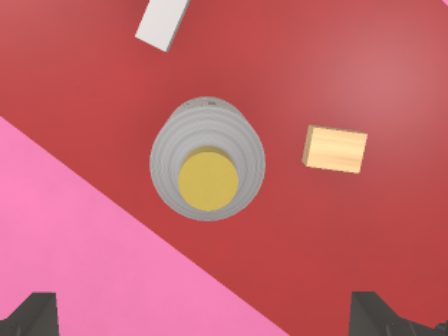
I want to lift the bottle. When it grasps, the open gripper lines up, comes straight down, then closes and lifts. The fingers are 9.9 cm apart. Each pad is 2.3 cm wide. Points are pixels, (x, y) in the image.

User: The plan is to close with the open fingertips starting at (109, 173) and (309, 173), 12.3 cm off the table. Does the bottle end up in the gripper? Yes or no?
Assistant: Yes
